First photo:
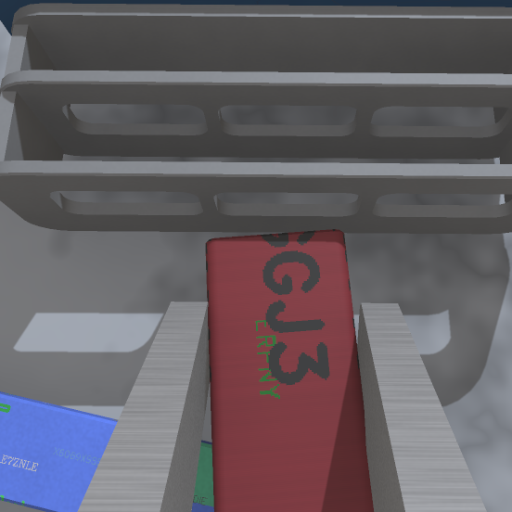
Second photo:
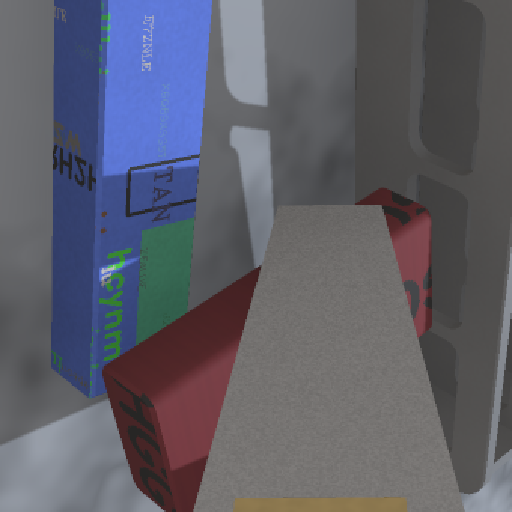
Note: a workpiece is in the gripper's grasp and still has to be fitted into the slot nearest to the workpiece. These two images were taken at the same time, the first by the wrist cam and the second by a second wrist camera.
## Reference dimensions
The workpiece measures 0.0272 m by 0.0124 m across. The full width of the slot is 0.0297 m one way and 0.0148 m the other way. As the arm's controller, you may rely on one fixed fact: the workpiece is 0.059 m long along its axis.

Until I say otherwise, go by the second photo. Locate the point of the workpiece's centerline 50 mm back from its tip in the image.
(190,413)
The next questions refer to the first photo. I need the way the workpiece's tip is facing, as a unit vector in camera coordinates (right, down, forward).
[-0.08, -0.93, 0.36]
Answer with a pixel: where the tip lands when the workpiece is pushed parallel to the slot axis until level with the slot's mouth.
(275,205)
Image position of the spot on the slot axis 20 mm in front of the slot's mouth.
(287,302)
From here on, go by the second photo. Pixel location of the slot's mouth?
(435,253)
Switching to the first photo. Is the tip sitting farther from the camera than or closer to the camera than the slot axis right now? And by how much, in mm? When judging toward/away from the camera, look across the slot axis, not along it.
farther, 0.1 mm
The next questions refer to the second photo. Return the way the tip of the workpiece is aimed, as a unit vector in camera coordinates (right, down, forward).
[0.70, -0.51, 0.51]
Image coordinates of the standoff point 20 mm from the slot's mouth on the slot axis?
(359,300)
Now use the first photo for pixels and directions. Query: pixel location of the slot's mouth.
(287,205)
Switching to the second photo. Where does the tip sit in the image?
(407,259)
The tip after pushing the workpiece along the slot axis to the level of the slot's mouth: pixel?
(435,242)
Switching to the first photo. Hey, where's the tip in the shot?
(275,241)
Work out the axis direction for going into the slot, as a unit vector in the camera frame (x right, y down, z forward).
[0.01, -0.93, 0.36]
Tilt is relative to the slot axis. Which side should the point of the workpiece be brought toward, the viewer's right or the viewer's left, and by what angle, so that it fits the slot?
The viewer's right, 5°
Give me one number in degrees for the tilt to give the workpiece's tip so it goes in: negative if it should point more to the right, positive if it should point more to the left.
-5°
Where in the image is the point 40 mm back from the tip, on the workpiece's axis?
(290,457)
